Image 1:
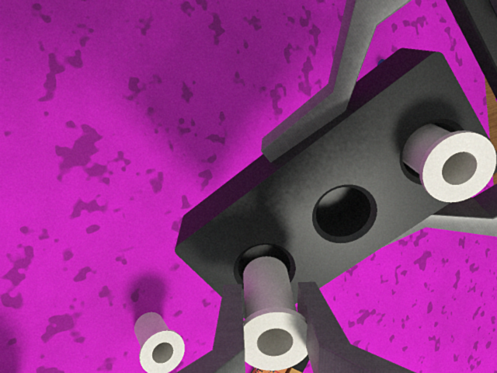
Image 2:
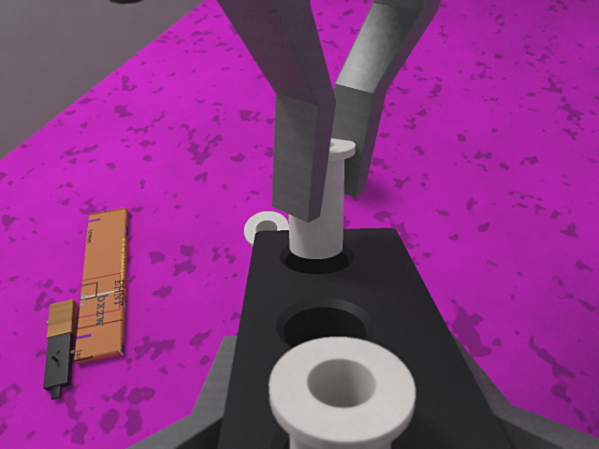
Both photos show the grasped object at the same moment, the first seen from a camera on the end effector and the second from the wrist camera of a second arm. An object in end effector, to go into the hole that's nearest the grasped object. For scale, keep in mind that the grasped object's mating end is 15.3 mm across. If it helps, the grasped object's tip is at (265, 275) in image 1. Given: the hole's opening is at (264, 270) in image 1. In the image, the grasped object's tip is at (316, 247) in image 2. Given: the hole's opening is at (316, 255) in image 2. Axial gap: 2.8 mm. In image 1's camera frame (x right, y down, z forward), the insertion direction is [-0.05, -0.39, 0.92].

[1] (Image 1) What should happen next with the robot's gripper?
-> It's lined up and straight, so slide it straight in.
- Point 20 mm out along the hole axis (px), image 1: (270, 309)
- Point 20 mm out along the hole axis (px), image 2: (316, 190)
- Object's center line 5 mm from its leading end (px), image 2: (316, 231)
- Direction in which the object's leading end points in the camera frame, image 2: [0.01, 0.92, 0.39]
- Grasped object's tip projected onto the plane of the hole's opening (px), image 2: (316, 255)
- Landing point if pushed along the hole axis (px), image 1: (264, 270)
